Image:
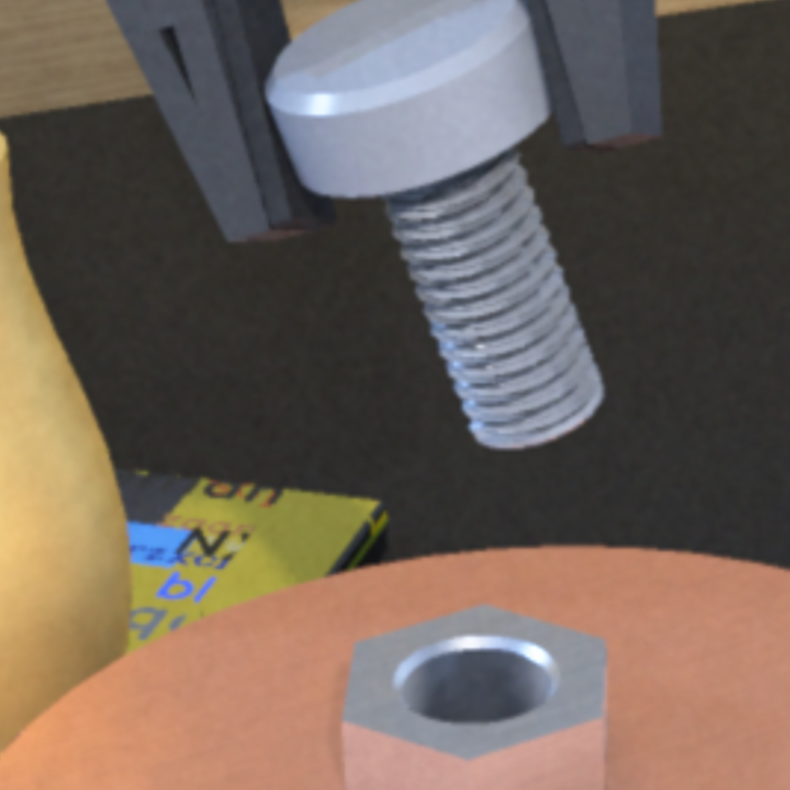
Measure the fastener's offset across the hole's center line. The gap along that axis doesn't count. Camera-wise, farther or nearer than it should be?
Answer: Nearer
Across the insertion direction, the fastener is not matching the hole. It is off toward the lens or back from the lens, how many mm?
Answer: Toward the lens, 2.6 mm.
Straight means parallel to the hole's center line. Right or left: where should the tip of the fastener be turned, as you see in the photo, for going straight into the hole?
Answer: left
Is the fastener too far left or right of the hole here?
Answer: right
